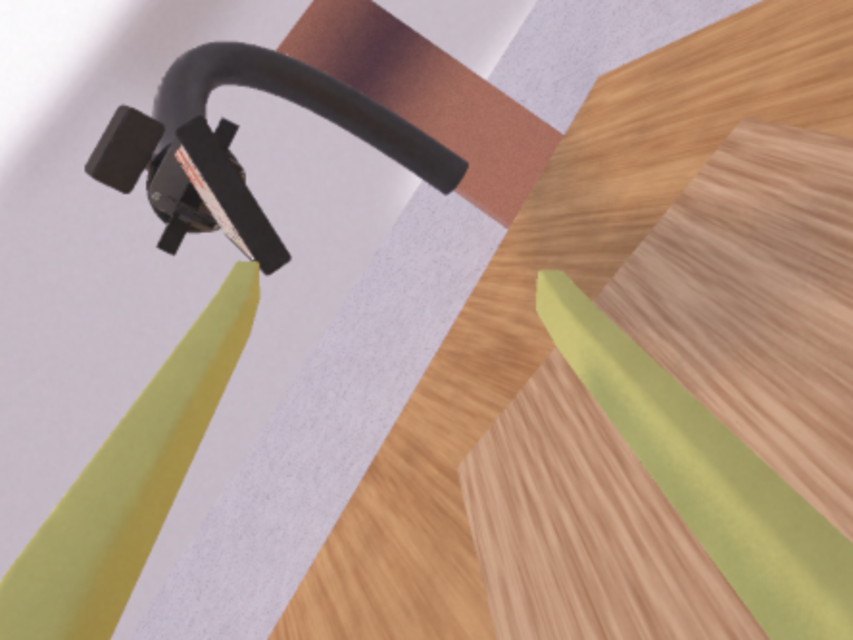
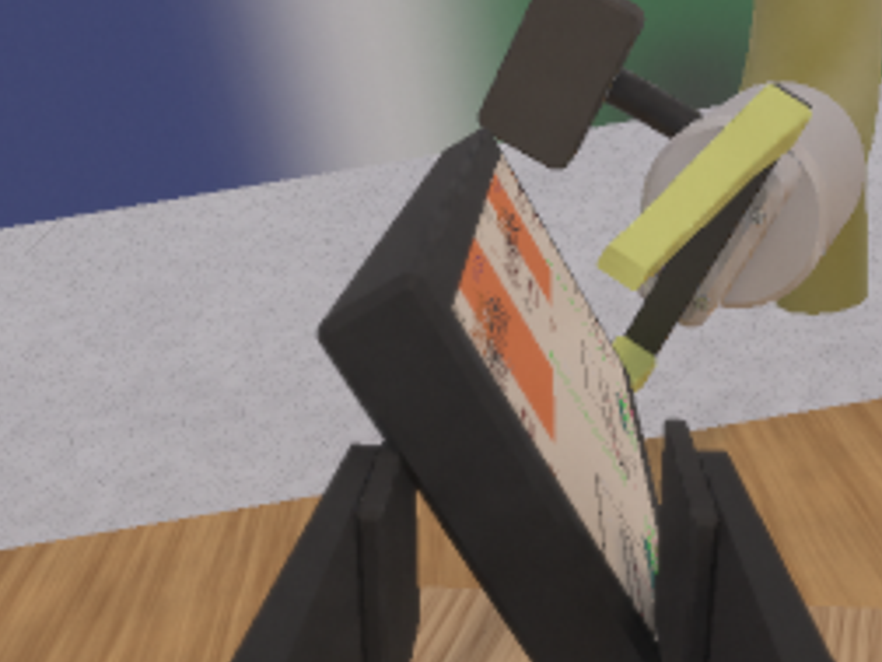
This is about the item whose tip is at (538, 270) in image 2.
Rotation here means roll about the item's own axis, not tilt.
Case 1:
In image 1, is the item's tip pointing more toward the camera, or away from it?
toward
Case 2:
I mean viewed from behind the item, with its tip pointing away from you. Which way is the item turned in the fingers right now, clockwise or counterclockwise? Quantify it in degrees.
counterclockwise, 31°
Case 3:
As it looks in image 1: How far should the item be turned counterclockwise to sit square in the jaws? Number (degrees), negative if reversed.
31
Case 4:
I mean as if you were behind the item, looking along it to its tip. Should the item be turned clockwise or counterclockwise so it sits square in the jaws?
clockwise
